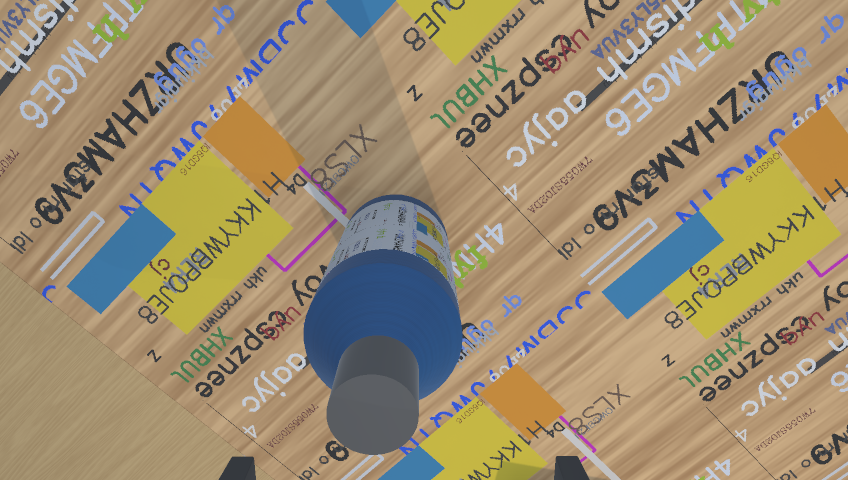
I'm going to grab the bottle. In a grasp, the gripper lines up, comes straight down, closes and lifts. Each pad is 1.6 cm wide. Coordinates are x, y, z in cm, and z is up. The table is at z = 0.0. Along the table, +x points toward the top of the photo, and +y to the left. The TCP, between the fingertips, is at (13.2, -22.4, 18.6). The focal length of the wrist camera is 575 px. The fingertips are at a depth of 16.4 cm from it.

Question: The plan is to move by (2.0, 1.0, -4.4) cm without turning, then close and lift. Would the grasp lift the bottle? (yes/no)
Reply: yes
